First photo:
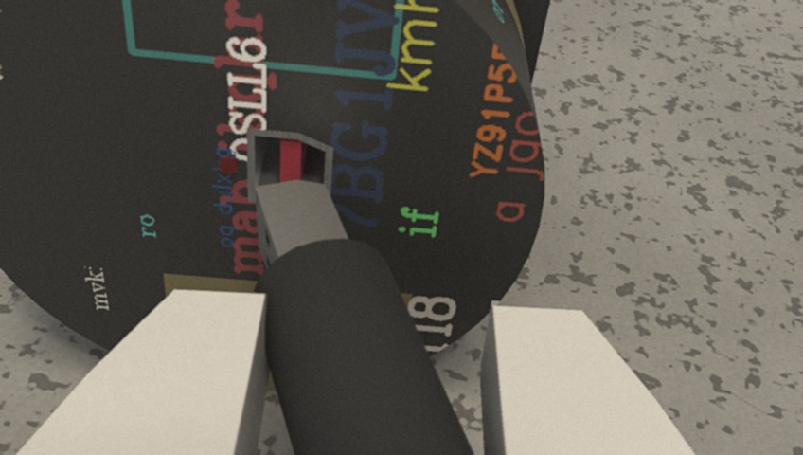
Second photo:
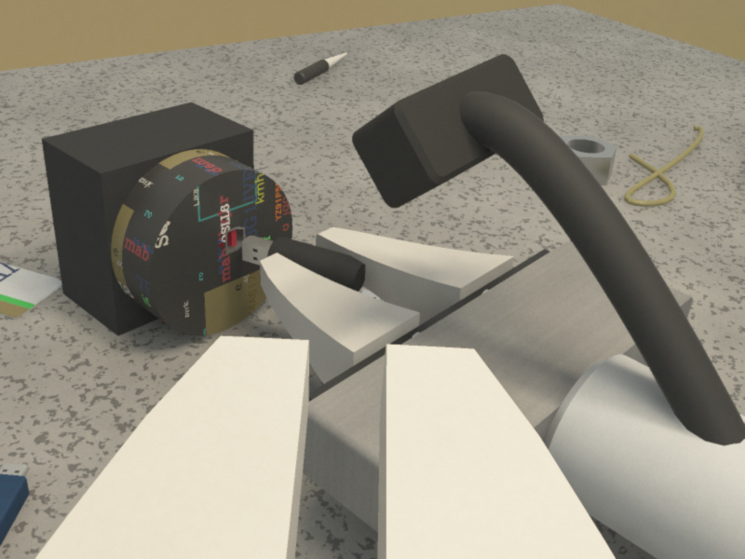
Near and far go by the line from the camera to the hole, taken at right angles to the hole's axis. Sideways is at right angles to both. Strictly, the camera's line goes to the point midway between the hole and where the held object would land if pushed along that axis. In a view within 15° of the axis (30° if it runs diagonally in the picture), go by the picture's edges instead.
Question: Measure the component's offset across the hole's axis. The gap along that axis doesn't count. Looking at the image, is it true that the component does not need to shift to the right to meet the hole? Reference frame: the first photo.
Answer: Yes
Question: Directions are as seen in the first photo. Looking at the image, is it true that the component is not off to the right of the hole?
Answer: No
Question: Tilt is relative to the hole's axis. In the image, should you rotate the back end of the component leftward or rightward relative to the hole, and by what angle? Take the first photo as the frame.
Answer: Leftward, 20°
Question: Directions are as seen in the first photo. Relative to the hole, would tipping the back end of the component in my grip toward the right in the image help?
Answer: No
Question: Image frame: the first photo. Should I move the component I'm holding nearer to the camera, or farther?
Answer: I should move it nearer.
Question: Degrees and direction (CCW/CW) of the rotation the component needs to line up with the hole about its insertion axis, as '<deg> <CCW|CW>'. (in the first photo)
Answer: 3 CW
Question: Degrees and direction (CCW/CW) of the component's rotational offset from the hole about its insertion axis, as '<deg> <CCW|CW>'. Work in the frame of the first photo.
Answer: 3 CCW
